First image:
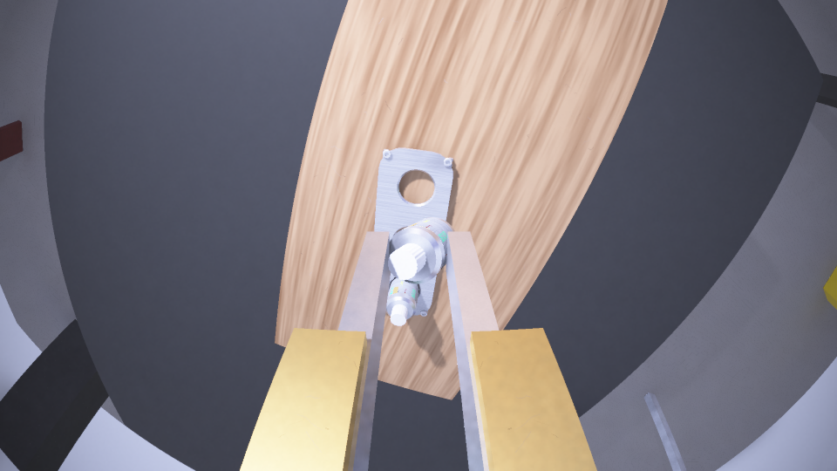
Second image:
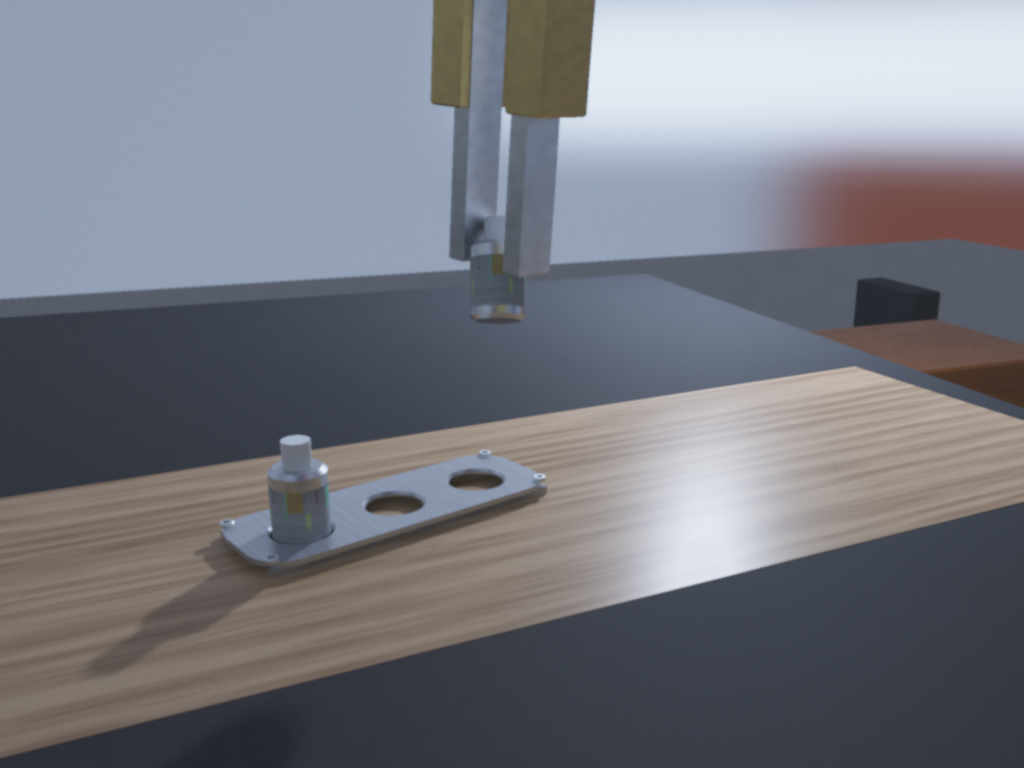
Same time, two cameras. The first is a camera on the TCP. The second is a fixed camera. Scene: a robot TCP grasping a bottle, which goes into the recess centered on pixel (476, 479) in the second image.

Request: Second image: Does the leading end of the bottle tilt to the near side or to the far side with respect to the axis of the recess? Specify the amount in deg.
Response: near side, 20 deg

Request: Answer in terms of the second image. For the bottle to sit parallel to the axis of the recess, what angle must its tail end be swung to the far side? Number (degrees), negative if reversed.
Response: -20

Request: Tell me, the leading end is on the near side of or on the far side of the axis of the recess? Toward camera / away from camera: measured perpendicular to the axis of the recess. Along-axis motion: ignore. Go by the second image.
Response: near side

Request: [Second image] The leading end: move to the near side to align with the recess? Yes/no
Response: no

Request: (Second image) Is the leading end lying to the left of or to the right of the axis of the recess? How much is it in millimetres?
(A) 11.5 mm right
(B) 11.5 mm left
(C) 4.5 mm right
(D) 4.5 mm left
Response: A

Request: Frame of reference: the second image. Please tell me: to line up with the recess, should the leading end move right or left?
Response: left

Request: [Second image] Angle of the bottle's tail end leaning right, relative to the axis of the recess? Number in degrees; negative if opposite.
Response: 1
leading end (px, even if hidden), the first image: (434, 240)
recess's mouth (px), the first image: (416, 188)
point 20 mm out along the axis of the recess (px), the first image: (413, 197)
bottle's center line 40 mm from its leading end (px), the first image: (409, 259)
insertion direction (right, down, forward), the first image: [0.08, -0.45, 0.89]
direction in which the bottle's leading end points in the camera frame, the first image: [0.32, -0.19, 0.93]
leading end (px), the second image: (497, 320)
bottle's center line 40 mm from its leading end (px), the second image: (497, 235)
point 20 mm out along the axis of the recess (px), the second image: (475, 441)
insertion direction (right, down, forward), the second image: [0.01, 0.96, 0.28]
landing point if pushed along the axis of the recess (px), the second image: (499, 488)
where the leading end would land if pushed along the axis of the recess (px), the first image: (438, 189)
